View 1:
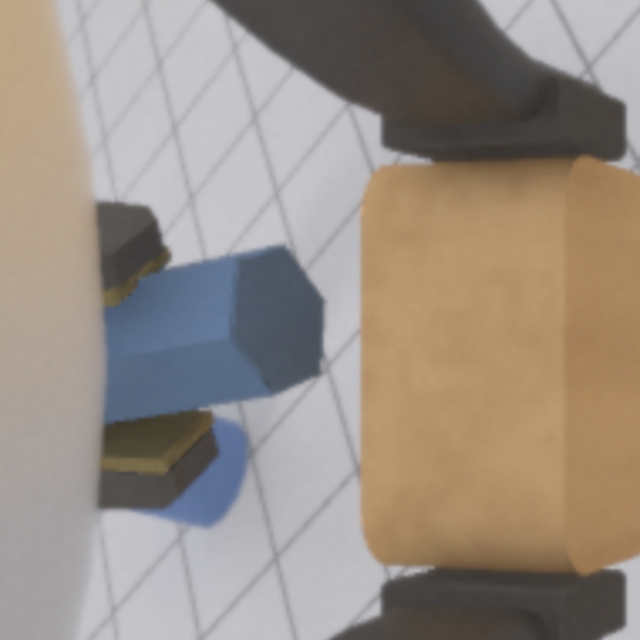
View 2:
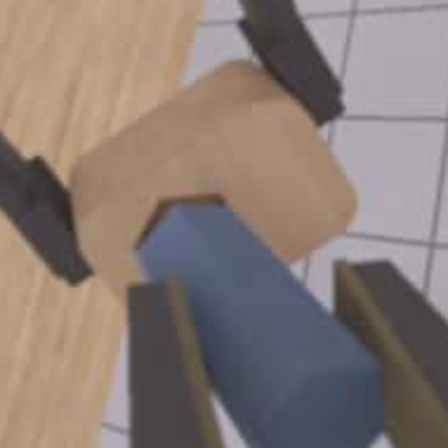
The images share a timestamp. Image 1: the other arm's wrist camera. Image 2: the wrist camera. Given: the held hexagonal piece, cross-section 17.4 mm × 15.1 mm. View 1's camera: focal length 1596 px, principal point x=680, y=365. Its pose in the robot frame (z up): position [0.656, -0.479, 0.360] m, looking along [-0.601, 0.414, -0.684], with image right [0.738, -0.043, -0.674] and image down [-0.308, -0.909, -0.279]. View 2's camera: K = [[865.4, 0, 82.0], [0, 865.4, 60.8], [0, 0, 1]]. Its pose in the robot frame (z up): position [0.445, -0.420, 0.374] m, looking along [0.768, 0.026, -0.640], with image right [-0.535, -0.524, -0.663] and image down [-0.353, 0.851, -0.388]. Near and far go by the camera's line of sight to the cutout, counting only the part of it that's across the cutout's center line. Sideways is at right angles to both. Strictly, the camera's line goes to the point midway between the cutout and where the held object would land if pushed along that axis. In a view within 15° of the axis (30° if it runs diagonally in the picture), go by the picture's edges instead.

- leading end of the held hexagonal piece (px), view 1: x=281, y=317
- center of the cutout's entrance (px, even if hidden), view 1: x=422, y=313
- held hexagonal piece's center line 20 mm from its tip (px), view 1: x=141, y=344
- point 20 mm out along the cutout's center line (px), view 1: x=262, y=315
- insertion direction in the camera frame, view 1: [0.95, 0.00, -0.30]
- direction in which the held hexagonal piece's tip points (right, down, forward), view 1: [0.90, -0.14, -0.42]
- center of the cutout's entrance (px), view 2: x=191, y=242
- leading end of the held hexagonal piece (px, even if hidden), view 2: x=190, y=252
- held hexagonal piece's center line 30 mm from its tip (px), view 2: x=295, y=387
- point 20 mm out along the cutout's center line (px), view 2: x=222, y=312
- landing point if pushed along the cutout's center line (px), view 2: x=172, y=210
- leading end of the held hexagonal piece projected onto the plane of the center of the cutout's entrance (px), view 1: x=393, y=316

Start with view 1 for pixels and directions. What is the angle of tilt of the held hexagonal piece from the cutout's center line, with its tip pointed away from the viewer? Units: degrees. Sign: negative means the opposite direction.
-6.9

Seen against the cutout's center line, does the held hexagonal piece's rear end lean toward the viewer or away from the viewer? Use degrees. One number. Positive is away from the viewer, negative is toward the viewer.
6.9

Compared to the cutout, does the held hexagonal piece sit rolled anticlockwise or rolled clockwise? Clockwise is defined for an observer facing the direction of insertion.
clockwise

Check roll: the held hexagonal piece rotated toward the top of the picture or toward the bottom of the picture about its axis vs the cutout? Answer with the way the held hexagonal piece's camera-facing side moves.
down

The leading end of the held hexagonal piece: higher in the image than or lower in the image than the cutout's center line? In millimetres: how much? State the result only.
0 mm

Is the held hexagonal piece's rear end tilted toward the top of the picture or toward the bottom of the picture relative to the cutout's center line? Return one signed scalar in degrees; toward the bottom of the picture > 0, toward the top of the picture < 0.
8.0

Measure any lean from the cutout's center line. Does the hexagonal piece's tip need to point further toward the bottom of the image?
Yes

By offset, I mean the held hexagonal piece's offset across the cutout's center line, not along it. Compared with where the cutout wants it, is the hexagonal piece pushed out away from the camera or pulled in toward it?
Pulled in

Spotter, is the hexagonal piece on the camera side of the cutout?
Yes

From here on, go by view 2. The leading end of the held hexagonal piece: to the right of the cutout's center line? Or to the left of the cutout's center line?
left

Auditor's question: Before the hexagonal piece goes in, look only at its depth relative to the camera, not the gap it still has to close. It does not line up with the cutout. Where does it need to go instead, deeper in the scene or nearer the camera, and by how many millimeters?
Deeper in the scene, 7 mm
